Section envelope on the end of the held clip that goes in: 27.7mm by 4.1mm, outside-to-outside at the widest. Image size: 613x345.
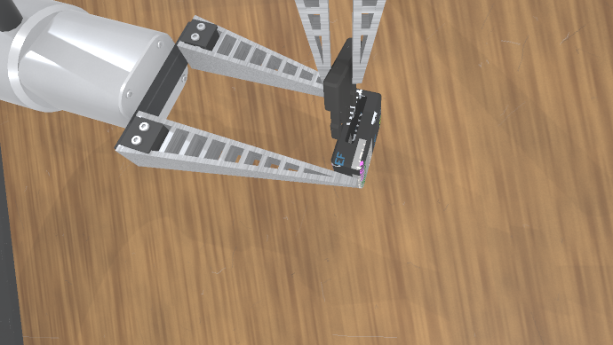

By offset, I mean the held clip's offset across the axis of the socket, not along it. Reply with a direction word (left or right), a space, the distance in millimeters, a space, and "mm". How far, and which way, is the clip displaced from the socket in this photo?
left 6.2 mm
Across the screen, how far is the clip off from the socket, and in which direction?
6.2 mm to the left
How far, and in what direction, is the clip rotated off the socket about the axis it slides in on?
3 degrees clockwise
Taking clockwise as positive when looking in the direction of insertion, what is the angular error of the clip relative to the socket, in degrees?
3°
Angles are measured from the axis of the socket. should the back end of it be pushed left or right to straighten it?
left
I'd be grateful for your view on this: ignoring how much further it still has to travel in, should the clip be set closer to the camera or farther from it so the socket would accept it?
farther
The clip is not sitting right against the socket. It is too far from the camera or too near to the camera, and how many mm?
Too near to the camera, by 5.5 mm.
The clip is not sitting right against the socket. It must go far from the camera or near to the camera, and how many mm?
Far from the camera, by 5.5 mm.
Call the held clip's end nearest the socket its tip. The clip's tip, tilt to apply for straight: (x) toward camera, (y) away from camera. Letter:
y
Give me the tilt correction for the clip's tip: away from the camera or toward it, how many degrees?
Away from the camera, 14°
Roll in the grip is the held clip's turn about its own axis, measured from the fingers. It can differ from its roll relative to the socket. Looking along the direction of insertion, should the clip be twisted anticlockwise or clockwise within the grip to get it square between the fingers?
anticlockwise
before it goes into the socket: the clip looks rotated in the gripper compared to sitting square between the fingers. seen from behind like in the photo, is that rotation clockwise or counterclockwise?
clockwise
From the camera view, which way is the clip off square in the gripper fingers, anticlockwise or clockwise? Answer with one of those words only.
clockwise
